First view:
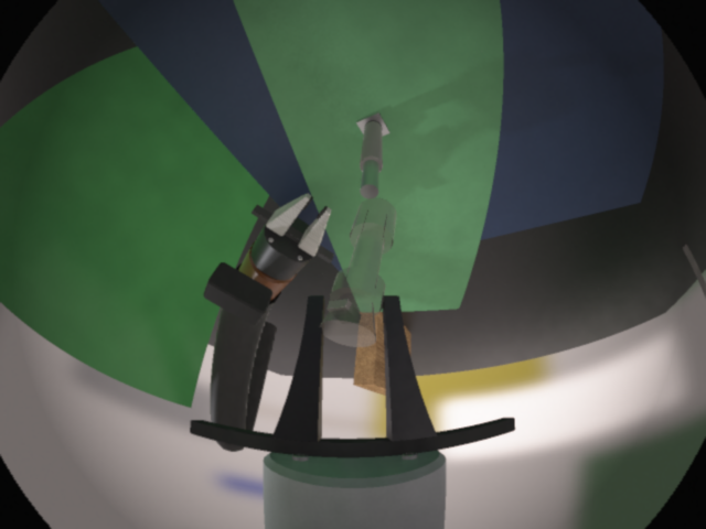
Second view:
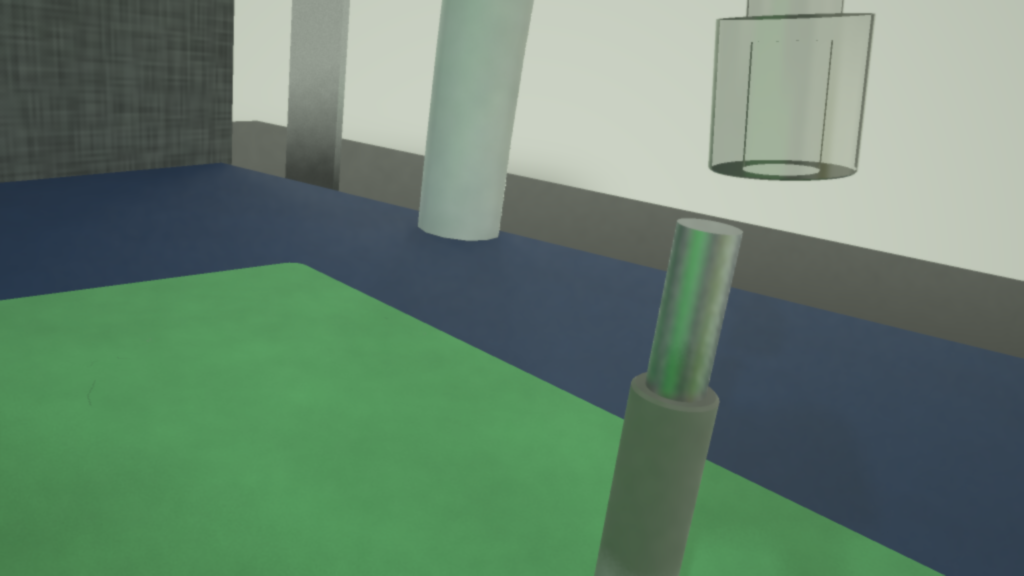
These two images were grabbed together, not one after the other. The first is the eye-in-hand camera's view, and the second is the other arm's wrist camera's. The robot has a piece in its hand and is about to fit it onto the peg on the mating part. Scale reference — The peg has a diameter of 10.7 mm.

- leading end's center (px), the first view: (377, 213)
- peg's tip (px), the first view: (369, 191)
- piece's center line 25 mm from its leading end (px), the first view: (370, 243)
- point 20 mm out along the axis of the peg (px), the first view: (367, 214)
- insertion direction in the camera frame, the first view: [0.10, -0.81, 0.58]
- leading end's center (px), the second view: (780, 169)
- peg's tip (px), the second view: (709, 226)
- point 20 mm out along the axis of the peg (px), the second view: (736, 102)
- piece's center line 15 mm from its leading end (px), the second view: (788, 70)
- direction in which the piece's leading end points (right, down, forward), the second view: [0.02, 0.95, 0.30]
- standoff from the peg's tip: 10.9 mm
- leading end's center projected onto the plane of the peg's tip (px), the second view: (764, 236)
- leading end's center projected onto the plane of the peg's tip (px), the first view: (377, 201)
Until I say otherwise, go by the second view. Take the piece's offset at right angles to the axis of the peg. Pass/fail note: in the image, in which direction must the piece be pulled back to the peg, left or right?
Left
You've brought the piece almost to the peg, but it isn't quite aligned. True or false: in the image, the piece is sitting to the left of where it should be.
False
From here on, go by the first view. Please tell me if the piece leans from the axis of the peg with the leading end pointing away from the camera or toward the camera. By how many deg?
5.2° away
